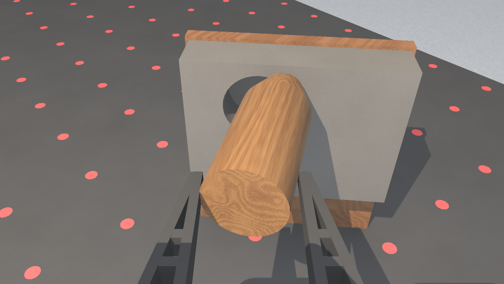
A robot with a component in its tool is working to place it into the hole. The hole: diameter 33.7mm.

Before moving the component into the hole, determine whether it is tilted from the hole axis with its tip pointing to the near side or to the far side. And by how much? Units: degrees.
near side, 1°
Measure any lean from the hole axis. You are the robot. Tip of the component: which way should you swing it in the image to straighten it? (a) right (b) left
b
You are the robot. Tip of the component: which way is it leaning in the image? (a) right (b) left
a
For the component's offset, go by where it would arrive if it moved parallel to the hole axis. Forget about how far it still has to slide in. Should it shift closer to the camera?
No
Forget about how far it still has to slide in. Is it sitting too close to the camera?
Yes
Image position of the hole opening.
(258, 107)
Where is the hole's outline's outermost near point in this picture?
(260, 76)
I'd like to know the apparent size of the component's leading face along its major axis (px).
40 px
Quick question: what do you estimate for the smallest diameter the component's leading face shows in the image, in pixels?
34 px
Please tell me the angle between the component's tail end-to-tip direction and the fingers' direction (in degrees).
14°
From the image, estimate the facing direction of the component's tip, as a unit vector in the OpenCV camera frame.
[0.24, -0.60, 0.77]
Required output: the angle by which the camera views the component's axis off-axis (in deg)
32°
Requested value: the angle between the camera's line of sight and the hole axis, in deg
34°
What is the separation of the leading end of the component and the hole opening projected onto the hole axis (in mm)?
2 mm
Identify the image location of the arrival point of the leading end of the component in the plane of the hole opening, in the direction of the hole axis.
(283, 88)
